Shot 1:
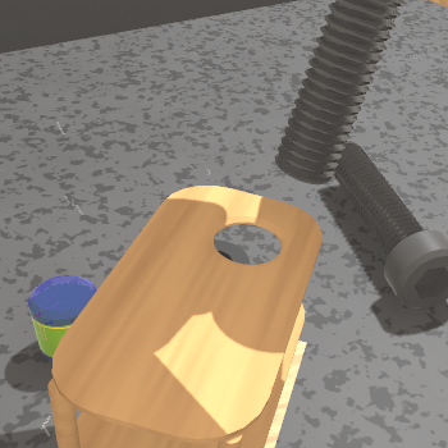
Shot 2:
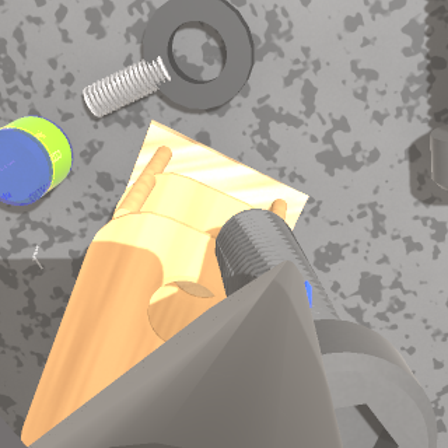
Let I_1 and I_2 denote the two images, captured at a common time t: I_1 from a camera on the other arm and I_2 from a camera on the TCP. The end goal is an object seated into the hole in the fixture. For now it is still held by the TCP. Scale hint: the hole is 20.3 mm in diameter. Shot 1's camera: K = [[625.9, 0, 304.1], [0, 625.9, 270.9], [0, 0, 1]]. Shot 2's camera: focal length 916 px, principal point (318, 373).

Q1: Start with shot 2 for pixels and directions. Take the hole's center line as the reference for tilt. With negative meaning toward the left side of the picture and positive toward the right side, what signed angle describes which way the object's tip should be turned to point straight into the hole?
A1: +10°

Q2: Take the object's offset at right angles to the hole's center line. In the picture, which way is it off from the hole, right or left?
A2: right

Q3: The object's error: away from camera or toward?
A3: Toward the camera.

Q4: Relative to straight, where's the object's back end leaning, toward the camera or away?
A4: It's leaning toward the camera.
